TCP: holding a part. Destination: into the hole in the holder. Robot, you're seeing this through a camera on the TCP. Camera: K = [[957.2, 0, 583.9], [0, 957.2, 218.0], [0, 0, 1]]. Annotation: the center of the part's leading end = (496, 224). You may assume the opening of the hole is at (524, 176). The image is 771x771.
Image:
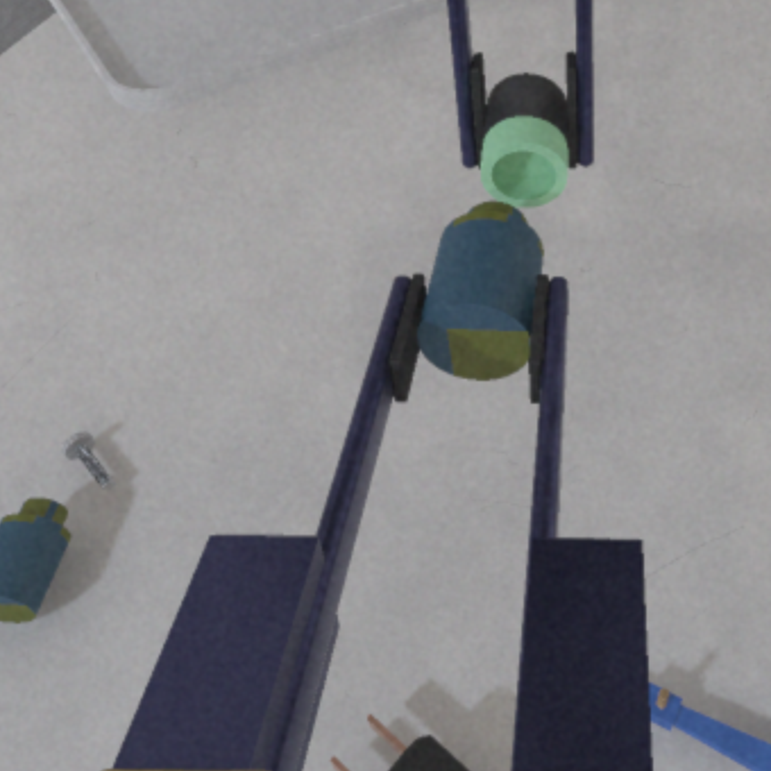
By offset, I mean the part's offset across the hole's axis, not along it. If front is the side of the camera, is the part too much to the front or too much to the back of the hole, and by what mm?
Too much to the back, 3.1 mm.
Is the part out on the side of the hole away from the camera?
Yes
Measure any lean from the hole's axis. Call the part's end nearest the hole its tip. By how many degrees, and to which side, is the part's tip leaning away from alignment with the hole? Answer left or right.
4 degrees, right
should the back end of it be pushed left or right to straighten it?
right
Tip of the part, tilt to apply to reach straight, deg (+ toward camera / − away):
2°
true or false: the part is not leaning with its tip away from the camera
false
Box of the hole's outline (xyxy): [491, 151, 556, 199]
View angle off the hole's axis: 41 deg
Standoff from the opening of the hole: 11.6 mm
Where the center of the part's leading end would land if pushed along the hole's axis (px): (499, 185)
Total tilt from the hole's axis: 5 deg
